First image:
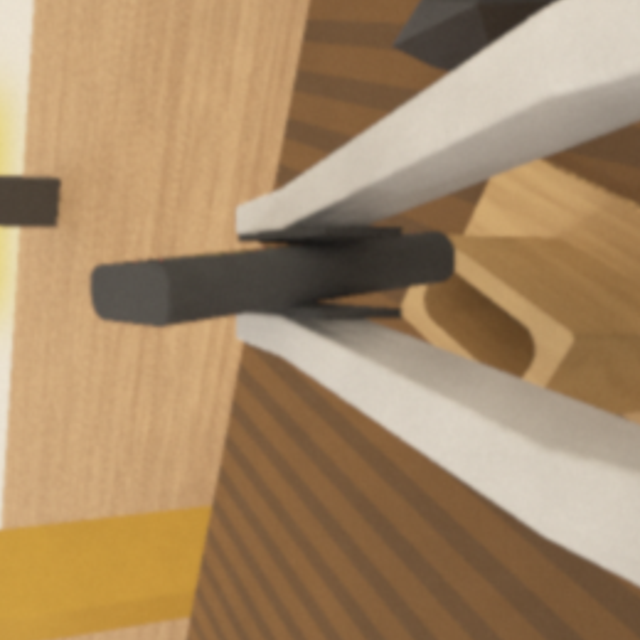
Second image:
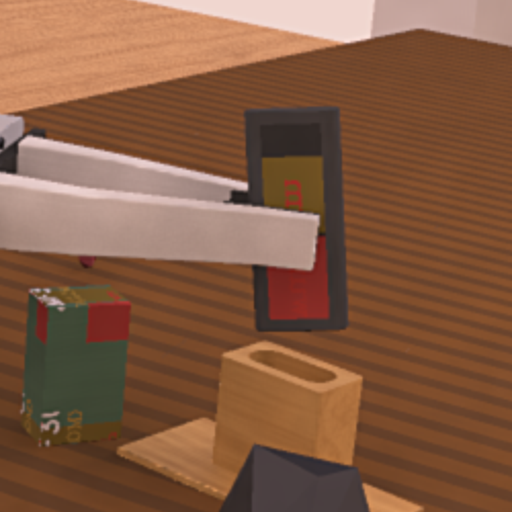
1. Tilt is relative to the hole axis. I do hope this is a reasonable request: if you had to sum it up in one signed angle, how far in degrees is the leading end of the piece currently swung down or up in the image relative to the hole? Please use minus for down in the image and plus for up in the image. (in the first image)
+6°
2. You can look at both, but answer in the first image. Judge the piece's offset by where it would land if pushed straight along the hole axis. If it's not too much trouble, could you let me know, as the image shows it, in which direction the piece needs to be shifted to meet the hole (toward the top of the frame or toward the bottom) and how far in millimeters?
Toward the bottom of the frame, 18 mm
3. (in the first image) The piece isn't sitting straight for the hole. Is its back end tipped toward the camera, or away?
Toward
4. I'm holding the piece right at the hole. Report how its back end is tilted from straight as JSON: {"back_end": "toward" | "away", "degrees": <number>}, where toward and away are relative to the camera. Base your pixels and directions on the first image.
{"back_end": "toward", "degrees": 9}
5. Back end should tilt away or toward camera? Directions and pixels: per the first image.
away
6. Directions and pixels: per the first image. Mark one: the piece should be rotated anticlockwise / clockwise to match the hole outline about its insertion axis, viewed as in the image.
clockwise
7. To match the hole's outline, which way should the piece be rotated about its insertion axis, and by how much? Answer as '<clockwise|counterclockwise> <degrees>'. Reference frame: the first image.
clockwise 31
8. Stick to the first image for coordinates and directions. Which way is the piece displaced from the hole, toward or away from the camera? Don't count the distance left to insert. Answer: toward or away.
away
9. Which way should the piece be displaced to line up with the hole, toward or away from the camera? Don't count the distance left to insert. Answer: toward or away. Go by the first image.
toward
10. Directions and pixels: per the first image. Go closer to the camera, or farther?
Closer.
